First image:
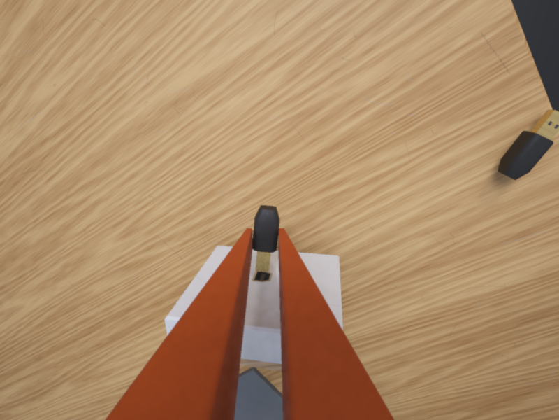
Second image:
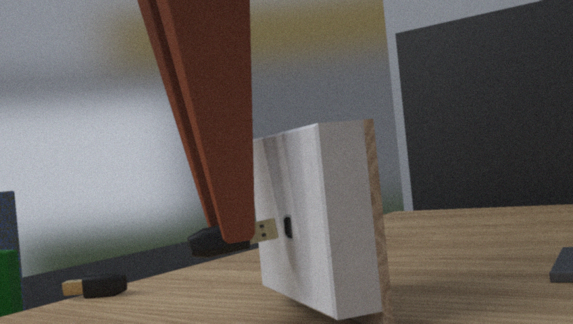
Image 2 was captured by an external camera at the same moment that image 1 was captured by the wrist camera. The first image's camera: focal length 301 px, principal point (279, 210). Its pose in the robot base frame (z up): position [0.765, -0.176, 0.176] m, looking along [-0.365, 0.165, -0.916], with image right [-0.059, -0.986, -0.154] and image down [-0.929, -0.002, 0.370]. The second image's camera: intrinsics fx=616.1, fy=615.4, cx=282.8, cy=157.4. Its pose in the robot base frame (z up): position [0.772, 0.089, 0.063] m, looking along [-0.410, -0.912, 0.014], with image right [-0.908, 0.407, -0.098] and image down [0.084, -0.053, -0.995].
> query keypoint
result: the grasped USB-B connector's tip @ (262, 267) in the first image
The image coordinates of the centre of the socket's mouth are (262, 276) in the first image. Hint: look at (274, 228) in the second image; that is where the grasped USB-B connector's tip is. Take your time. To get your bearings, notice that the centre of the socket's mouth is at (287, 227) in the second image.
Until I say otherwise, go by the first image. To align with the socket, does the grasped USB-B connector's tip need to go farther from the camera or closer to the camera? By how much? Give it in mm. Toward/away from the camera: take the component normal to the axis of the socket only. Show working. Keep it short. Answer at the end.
The first image: tip at (262, 267), socket at (262, 276)
The second image: tip at (274, 228), socket at (287, 227)
Let g be the gap along the axis, d the offset away from the first image's camera, and s the offset to the right in the first image
s ≈ -0.1 mm
In the first image it looks 4.6 mm out along the axis: 0.83 g + 0.56 d = 4.6
In the second image it looks -0.2 mm across the axis (down is positive): 0.99 d + 0.11 s = -0.2
Solving: g = 5.7 mm, d = -0.2 mm
Final answer: 0.2 mm farther

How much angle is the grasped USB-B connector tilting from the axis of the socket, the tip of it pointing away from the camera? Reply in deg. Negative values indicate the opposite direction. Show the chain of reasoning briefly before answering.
If it were straight, the grasped USB-B connector would be seen about 57° from end-on
It's seen about 61° from end-on
Its back end leans 61 - 57 = 4° farther from the camera, so its tip points closer to the camera
Final answer: -4

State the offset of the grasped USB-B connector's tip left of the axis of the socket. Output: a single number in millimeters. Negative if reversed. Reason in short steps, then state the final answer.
Tip at (262, 267), socket at (262, 276)
Gap along the axis ≈ 5.7 mm
Pushed straight in, it lands at (262, 276)
Its miss has a component of 0.2 px left
Scale that way ≈ 1.81 px/mm
Offset = 0.2 / 1.81 = 0.1 mm
Final answer: 0.1
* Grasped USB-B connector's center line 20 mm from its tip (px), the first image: (265, 233)
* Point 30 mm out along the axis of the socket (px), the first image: (261, 227)
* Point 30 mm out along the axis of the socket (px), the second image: (215, 237)
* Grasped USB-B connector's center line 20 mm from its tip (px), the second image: (226, 238)
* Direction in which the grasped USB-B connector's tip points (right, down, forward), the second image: [0.95, -0.17, 0.26]
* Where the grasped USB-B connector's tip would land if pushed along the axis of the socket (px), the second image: (287, 226)

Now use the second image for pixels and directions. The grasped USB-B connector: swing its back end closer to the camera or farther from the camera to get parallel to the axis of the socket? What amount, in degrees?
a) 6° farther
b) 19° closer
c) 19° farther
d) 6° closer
d

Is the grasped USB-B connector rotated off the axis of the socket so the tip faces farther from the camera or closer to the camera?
Closer
